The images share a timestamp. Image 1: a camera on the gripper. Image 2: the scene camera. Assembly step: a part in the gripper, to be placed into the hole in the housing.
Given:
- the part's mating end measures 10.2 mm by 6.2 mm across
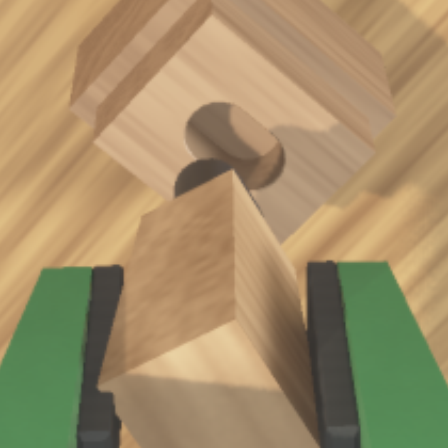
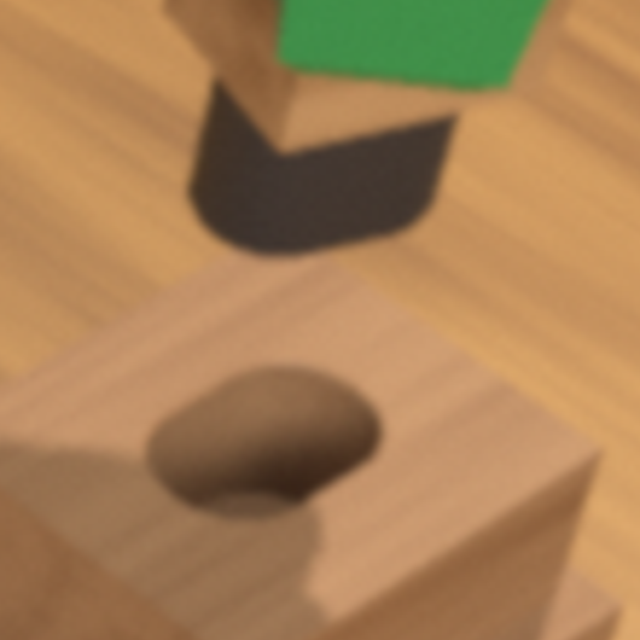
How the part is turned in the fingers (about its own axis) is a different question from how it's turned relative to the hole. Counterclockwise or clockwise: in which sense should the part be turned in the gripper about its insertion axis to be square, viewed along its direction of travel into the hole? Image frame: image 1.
Clockwise
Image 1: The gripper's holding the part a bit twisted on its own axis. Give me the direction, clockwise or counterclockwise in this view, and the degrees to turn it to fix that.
Clockwise, 29°
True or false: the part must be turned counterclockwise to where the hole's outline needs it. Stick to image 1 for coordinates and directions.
True
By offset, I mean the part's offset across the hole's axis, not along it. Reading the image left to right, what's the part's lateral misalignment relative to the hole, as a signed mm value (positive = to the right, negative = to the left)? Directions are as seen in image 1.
-1.6 mm
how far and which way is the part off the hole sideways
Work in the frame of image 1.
1.6 mm left
